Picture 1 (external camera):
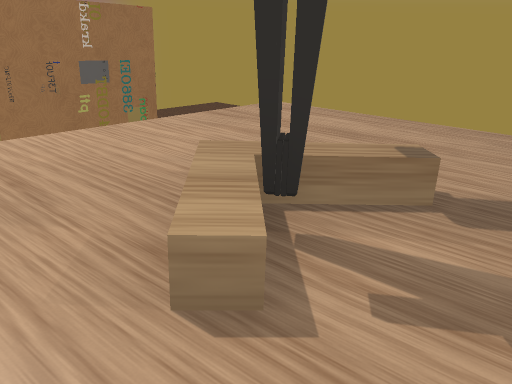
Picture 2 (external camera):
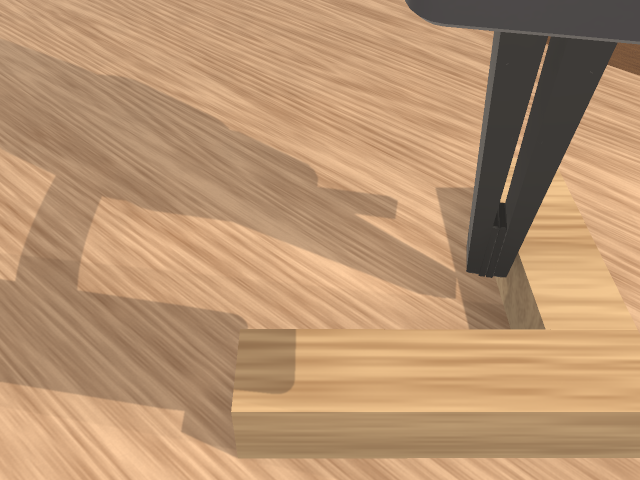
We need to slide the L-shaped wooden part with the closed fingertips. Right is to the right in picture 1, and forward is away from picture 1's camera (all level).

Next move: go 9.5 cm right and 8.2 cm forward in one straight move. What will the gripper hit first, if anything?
The L-shaped wooden part
